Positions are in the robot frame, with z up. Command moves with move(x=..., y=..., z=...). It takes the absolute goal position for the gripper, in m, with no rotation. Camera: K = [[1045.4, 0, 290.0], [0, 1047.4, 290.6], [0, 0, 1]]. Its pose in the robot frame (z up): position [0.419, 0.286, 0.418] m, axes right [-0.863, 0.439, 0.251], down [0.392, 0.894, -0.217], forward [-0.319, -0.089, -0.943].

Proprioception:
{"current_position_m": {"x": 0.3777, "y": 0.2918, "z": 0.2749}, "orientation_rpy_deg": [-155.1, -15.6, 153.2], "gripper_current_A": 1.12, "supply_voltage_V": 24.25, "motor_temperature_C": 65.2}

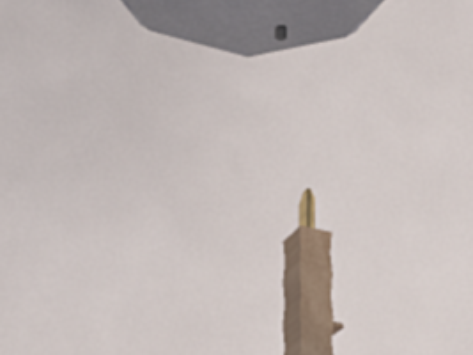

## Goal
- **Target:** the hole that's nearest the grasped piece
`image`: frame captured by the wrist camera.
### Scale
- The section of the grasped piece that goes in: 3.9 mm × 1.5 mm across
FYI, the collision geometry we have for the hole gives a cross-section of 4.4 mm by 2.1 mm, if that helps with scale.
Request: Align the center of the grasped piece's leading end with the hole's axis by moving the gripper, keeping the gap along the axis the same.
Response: move(x=0.3815, y=0.2896, z=0.2756)
